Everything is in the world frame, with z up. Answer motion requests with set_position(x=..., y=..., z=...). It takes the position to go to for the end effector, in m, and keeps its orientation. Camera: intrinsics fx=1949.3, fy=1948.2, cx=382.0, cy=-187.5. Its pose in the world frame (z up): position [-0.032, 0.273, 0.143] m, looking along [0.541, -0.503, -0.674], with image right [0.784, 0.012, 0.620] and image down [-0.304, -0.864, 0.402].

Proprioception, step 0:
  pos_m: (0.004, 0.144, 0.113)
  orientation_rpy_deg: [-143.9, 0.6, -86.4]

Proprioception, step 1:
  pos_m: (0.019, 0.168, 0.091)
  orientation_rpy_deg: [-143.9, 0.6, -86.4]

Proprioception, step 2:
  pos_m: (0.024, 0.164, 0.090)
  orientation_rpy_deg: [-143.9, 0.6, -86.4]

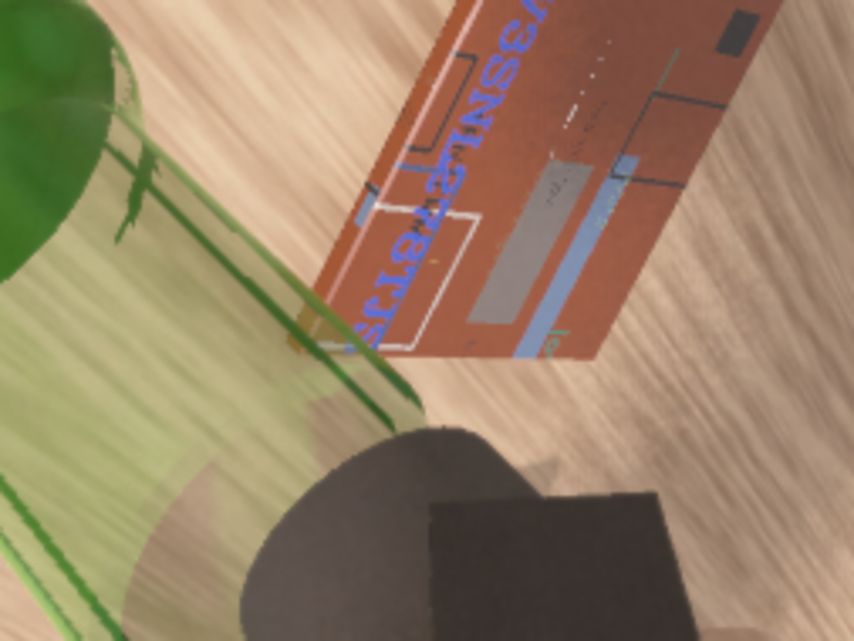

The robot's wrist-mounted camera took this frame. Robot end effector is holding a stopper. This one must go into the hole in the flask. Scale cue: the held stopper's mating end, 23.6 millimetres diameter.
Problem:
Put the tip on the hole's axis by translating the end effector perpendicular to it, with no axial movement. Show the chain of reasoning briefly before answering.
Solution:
Now at (0.024, 0.164, 0.090)
Move by (-0.004, -0.004, 0.000)
x: 0.024 - 0.004 = 0.020
y: 0.164 - 0.004 = 0.160
z: 0.090 + 0.000 = 0.090
Answer: set_position(x=0.020, y=0.160, z=0.090)

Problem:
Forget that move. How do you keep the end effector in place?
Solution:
set_position(x=0.024, y=0.164, z=0.090)
